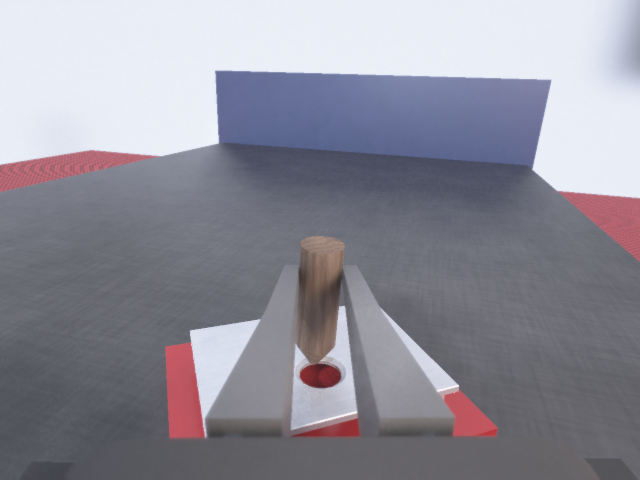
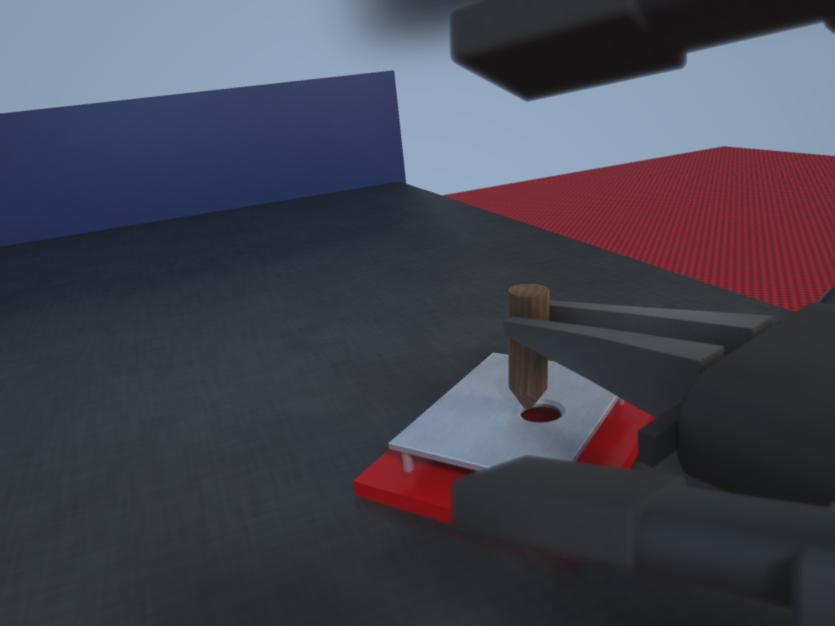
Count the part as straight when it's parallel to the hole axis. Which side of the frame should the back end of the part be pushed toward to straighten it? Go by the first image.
Left
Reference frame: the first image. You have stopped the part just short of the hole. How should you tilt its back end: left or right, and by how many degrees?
Left, 2°
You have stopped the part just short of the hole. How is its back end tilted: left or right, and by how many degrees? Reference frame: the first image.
Right, 2°
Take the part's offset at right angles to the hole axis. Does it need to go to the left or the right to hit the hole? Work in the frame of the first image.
right
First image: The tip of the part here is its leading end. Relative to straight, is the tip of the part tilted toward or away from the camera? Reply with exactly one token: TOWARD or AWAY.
AWAY
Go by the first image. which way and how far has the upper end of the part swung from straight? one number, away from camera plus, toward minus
-2°
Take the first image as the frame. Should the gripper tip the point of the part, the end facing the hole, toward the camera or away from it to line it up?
Toward the camera
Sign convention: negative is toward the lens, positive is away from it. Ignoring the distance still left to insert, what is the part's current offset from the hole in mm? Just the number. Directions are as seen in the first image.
5
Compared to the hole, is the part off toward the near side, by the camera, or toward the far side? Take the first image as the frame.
Toward the far side, 5 mm.
